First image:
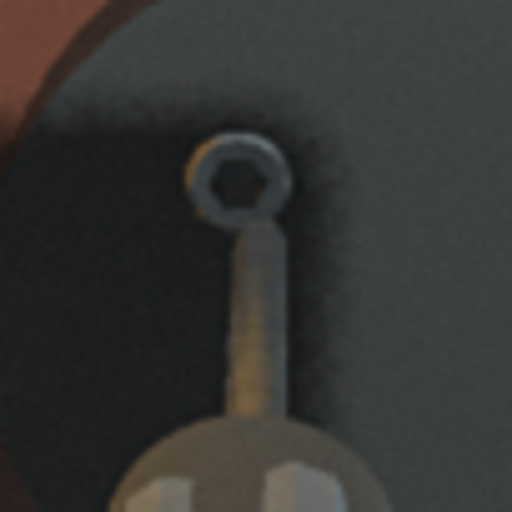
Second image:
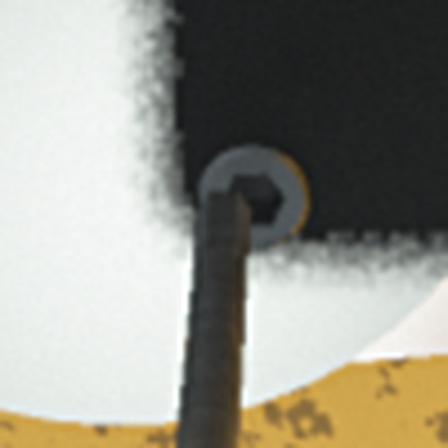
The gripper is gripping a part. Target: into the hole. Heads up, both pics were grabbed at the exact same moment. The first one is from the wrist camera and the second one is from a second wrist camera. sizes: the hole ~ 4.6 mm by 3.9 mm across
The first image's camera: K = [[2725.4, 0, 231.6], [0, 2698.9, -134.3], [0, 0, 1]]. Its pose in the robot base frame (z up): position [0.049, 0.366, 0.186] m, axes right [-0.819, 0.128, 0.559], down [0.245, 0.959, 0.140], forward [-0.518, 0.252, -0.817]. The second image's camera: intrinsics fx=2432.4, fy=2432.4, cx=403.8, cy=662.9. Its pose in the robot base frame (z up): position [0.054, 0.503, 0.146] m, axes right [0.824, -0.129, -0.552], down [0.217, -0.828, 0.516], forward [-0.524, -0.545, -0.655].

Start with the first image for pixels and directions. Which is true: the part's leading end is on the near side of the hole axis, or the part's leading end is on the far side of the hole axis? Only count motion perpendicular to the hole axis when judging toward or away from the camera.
Far side
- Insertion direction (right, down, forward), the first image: [0.01, -0.22, 0.97]
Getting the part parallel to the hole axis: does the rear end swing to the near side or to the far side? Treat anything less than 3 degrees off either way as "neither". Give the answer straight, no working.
neither
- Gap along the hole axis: 6 mm
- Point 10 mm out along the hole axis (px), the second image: [248, 264]
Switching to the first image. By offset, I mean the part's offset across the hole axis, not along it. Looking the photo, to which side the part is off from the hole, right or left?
Right
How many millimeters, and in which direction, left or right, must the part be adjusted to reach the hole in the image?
2 mm, left
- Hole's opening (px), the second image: [253, 200]
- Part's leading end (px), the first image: [260, 239]
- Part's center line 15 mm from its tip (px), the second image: [217, 313]
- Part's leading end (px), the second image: [224, 211]
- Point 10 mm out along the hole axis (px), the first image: [237, 232]
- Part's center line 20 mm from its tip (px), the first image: [257, 350]
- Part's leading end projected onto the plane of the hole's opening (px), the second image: [228, 173]
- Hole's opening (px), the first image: [238, 184]
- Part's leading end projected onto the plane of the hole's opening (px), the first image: [260, 210]
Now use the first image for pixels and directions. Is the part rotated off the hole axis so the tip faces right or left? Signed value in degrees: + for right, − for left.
1
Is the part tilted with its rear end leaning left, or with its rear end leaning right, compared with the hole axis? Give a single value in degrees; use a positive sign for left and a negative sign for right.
1
